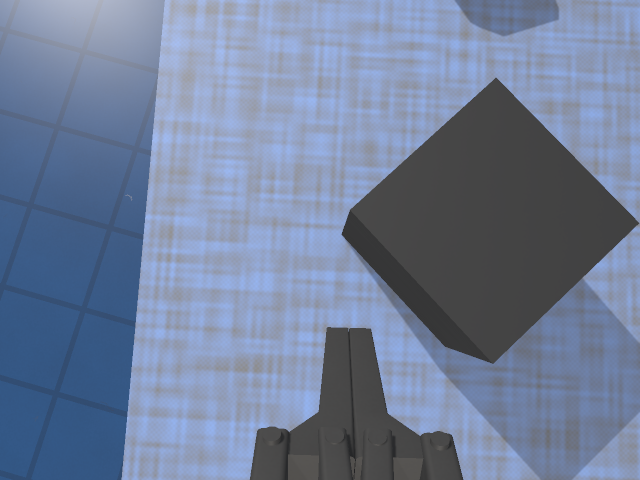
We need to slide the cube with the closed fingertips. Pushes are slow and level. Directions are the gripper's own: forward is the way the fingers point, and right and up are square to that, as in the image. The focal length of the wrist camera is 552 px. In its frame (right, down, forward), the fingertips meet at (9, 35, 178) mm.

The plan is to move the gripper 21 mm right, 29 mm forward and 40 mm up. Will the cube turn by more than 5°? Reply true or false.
true

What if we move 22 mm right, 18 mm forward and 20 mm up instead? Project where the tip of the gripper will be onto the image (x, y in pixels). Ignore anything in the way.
(413, 271)

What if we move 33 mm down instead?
(343, 422)

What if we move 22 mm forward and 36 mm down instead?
(341, 385)

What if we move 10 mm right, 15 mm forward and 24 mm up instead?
(380, 262)

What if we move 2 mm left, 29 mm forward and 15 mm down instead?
(339, 329)

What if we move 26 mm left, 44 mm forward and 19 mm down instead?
(278, 312)

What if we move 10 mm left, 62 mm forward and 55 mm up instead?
(324, 125)
